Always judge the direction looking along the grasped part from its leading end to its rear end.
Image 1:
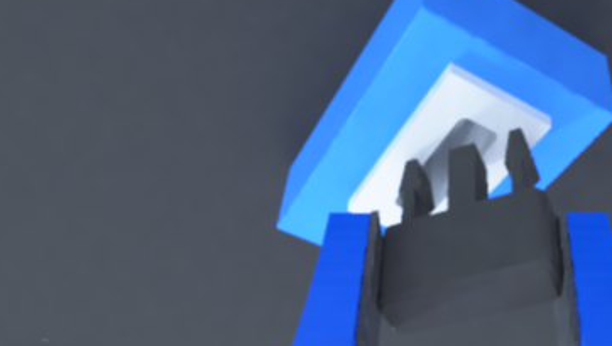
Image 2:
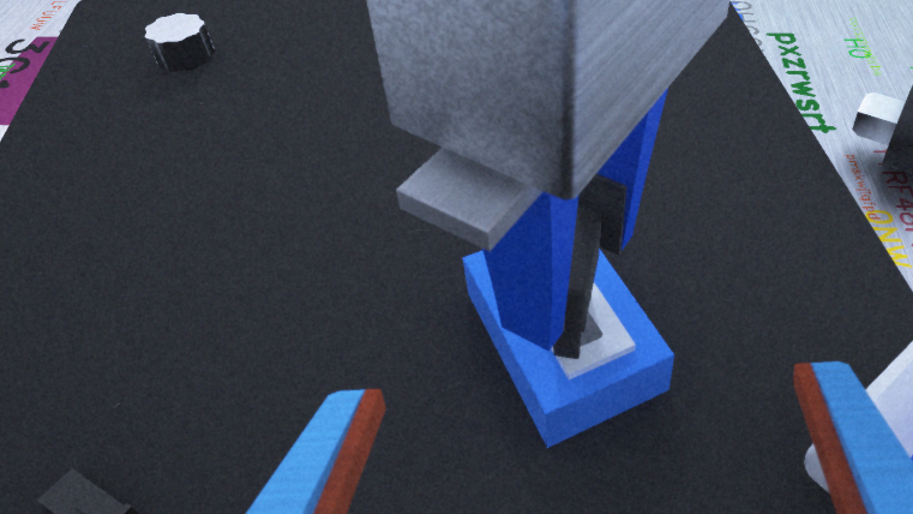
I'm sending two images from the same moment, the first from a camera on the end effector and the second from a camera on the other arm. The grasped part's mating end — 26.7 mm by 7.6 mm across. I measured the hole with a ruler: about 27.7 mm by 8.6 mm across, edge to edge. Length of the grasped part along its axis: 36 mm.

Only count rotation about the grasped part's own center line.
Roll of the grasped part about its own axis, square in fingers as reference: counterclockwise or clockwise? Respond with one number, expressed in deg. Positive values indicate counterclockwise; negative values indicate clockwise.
-21
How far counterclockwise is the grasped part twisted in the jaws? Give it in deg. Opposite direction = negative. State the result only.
-21
